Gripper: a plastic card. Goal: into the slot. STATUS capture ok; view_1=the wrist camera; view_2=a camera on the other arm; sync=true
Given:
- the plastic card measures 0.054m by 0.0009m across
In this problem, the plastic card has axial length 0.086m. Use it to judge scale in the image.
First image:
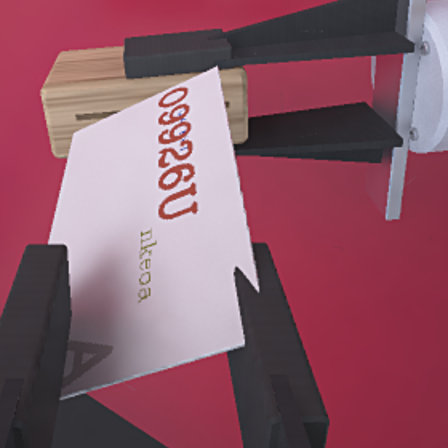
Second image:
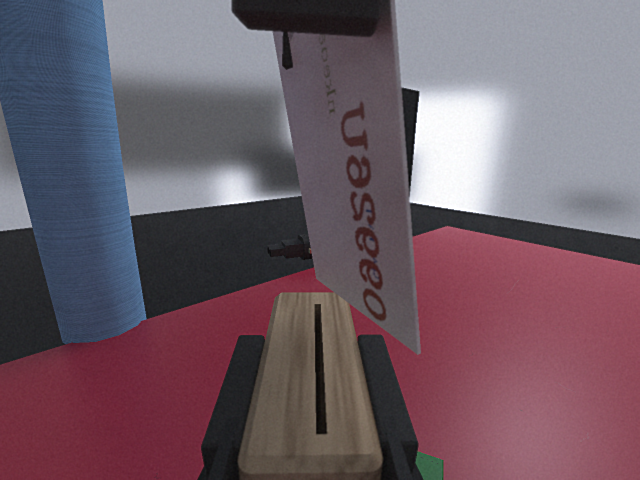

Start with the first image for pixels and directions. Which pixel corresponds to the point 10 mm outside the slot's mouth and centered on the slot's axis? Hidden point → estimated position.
(152, 124)
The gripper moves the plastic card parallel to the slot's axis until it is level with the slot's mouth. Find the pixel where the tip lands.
(143, 84)
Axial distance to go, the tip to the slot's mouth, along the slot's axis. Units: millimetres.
14.1 mm
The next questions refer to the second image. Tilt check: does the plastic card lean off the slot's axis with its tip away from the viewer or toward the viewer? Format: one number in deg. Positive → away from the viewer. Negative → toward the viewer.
-1
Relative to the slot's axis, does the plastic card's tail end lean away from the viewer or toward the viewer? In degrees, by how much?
away, 1 degree
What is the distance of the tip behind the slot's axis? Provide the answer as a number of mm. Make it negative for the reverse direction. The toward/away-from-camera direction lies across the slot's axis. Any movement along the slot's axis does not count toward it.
3.2
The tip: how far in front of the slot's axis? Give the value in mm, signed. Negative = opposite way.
-3.2
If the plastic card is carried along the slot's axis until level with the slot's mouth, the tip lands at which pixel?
(353, 346)
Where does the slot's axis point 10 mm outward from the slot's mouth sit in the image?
(319, 323)
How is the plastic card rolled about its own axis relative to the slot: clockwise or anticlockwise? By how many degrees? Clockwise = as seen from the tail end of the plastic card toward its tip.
anticlockwise, 24 degrees
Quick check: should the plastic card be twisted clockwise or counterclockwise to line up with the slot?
clockwise
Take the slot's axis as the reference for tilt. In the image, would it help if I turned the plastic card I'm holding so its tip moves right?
No
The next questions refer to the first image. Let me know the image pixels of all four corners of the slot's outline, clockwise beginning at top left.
(75, 114), (229, 101), (229, 107), (76, 120)
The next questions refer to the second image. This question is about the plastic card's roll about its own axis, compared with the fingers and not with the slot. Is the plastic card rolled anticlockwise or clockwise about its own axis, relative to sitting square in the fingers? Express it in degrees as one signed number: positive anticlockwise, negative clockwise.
30
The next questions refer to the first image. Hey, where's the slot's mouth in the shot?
(152, 111)
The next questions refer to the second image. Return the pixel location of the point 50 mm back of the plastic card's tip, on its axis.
(330, 132)
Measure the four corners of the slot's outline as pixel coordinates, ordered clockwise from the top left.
(314, 304), (320, 304), (327, 434), (316, 434)
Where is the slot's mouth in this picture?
(319, 351)
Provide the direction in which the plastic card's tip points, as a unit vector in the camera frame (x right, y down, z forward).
[0.16, 0.94, 0.29]
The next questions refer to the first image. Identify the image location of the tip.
(143, 101)
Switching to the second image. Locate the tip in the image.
(355, 307)
